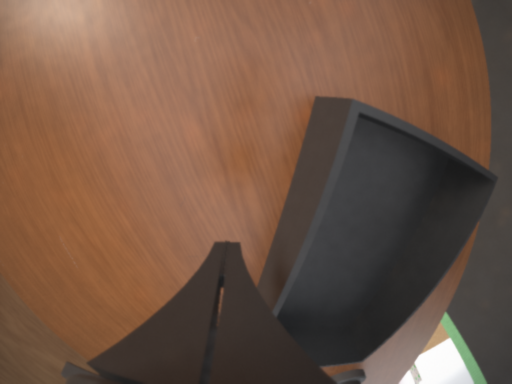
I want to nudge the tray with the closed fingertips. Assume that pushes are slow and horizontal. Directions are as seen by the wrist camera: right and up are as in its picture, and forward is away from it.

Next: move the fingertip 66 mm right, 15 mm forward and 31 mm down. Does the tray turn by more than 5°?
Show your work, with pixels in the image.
The push goes from (227, 247) to (341, 286).
In the image, it goes mostly right.
The center of mass is at (352, 269). Projected to the push's height, it's at (365, 295).
The push's line passes through the center of mass.
Pushing right, through the center of mass, slides it with almost no turn.
Answer: No

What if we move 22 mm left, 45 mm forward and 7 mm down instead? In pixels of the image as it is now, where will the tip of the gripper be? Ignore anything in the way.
(205, 240)

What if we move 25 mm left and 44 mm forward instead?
(199, 230)
